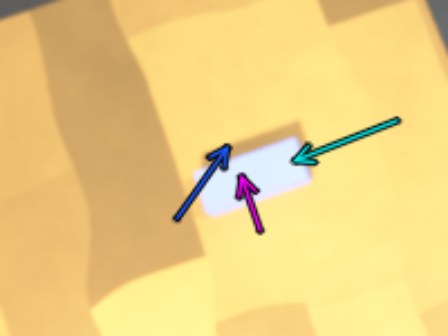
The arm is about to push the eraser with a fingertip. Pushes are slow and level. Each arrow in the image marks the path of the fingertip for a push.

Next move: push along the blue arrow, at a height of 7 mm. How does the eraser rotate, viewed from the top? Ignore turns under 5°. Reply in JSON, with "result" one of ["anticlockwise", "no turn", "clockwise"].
{"result": "clockwise"}

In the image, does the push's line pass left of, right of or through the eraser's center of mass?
Left of it

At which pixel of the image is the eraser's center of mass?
(253, 177)

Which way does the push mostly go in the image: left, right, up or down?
up
